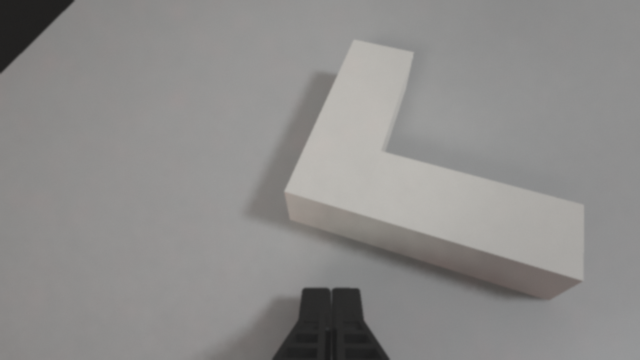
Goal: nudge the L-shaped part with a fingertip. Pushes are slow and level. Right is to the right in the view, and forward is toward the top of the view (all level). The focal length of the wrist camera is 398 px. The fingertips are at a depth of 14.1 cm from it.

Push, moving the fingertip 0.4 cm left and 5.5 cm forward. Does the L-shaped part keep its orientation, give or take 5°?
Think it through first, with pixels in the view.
The push goes from [331, 306] to [320, 175].
In the view, it goes mostly up.
The center of mass is at [400, 170]. Projected to the push's height, it's at [398, 175].
The push's line passes left of the center of mass.
Pushing up, left of the center of mass, turns it clockwise.
Answer: No.

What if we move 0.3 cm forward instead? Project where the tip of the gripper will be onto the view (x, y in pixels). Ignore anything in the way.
[330, 297]

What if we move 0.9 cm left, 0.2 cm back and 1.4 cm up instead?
[302, 300]

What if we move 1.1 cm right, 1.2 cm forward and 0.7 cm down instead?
[358, 279]
